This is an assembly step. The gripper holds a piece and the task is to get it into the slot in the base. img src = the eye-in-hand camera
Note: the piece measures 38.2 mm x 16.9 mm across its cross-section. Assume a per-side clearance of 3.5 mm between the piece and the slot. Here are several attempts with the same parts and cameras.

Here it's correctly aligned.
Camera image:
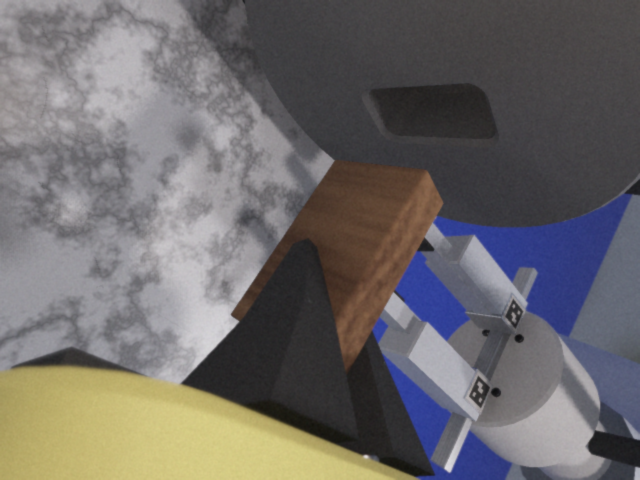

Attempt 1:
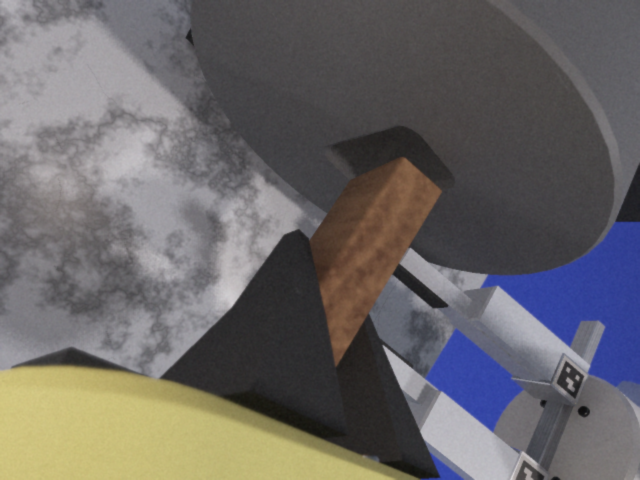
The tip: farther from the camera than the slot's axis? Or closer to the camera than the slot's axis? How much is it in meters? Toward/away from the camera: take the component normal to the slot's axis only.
farther, 0.0017 m

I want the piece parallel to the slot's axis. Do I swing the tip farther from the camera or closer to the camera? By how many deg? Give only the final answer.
farther, 2°

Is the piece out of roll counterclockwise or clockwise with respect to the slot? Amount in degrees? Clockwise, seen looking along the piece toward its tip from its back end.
counterclockwise, 12°
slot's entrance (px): (382, 165)
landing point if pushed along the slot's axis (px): (395, 177)

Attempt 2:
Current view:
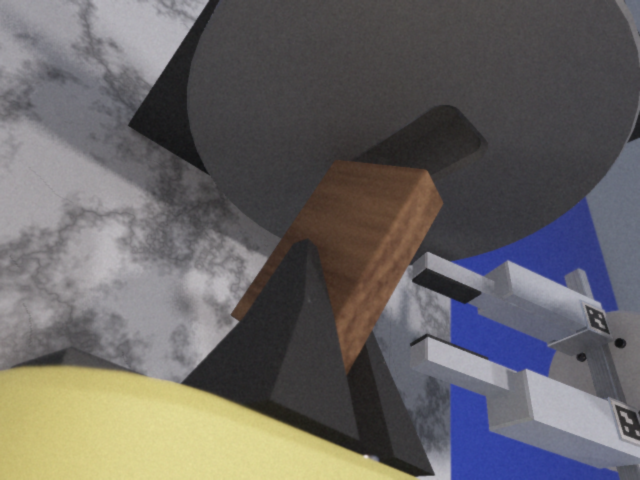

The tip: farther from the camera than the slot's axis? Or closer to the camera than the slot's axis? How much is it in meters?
closer, 0.0015 m

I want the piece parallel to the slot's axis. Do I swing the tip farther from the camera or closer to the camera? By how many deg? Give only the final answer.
farther, 11°

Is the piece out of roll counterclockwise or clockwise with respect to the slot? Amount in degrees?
clockwise, 16°
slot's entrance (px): (408, 162)
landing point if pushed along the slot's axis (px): (387, 160)

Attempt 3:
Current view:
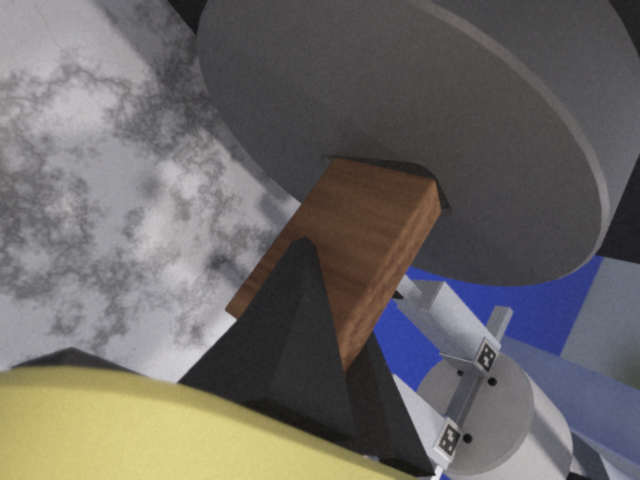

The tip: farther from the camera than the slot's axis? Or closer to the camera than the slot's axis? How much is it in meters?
closer, 0.0046 m

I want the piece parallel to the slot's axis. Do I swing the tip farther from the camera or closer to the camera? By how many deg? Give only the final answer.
closer, 3°

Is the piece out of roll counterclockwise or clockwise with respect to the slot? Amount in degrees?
clockwise, 10°
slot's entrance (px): (381, 184)
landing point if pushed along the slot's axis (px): (387, 181)

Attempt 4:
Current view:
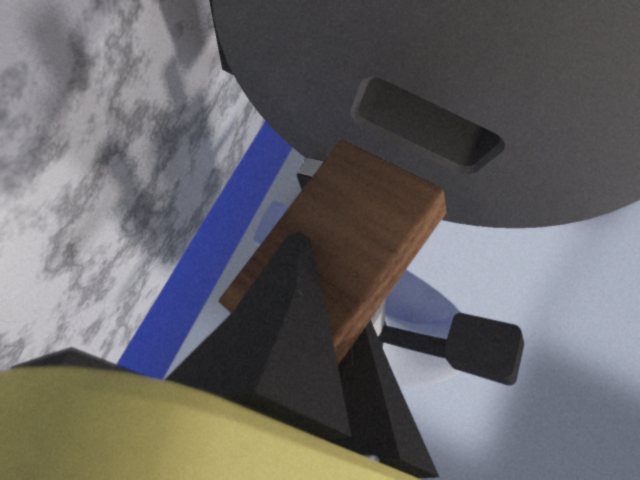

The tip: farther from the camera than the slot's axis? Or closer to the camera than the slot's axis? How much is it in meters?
closer, 0.0005 m

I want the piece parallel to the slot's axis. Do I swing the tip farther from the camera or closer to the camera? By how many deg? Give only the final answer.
farther, 8°

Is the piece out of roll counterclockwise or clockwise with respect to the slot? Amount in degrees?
counterclockwise, 27°
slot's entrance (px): (422, 130)
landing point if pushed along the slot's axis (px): (414, 126)

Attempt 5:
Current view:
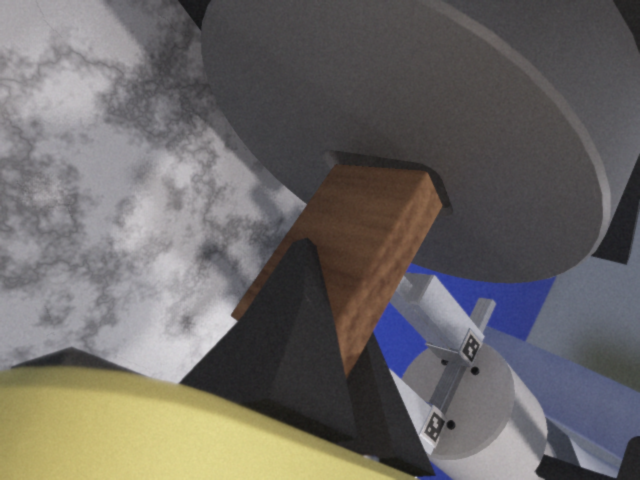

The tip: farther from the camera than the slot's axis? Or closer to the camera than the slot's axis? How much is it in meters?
closer, 0.0047 m

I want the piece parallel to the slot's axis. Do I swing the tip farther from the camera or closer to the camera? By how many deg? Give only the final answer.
closer, 3°

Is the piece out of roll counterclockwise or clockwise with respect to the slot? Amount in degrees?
counterclockwise, 4°
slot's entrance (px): (383, 182)
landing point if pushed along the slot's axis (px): (389, 178)
